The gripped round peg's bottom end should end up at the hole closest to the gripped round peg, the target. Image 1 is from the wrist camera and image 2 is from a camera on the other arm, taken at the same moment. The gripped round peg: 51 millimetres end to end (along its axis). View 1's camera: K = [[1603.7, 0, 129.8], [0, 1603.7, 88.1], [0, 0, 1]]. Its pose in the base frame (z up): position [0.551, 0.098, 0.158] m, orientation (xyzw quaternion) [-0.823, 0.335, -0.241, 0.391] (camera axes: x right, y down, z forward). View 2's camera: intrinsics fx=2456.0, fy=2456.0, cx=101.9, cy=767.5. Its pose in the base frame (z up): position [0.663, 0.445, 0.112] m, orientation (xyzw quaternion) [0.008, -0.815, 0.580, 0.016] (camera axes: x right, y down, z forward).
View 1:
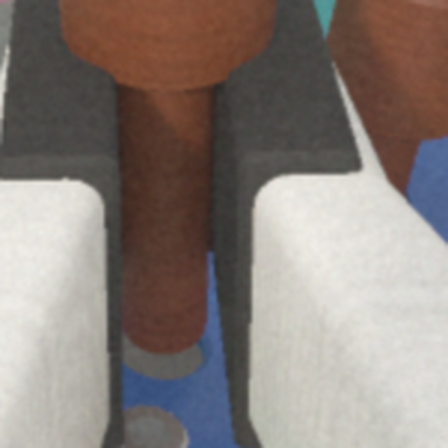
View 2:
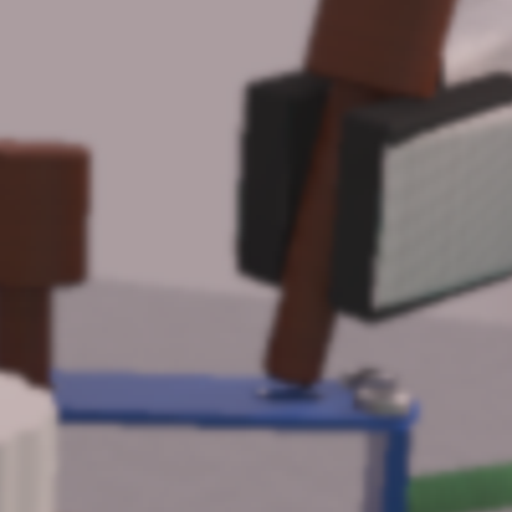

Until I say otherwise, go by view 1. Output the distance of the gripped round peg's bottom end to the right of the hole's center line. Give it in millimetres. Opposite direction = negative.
0
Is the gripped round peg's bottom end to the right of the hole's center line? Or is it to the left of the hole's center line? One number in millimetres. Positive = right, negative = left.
0
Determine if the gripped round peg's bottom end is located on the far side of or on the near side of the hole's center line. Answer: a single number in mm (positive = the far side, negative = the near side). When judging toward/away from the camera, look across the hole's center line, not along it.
0
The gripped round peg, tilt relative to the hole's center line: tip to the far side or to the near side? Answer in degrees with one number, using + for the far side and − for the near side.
9
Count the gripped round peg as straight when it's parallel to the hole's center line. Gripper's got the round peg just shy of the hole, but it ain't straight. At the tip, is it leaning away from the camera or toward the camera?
Away
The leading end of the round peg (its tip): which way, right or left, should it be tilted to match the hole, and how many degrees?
Left, 7°
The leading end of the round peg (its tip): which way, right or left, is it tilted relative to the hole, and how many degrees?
Right, 7°
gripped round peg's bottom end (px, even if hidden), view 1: (163, 327)
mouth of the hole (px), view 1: (161, 341)
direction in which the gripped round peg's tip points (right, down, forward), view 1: [0.01, 0.73, 0.68]
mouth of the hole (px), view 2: (288, 395)
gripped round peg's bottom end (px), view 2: (288, 381)
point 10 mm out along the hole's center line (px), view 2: (293, 311)
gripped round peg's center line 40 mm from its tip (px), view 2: (377, 41)
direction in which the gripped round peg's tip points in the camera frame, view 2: [-0.22, 0.91, 0.34]
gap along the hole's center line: 2 mm
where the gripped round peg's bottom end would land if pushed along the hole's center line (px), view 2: (288, 395)
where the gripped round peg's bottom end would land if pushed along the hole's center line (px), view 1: (160, 341)
